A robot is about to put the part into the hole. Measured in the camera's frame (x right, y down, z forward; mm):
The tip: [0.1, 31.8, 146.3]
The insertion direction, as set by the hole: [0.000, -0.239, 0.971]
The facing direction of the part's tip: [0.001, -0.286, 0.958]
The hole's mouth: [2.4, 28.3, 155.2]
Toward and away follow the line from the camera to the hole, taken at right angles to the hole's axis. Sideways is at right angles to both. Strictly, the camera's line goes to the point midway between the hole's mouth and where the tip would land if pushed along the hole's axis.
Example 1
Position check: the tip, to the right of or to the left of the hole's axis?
Left
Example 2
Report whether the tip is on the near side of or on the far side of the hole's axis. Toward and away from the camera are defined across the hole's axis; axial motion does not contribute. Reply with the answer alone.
Far side
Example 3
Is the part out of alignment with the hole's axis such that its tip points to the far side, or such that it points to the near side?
Near side
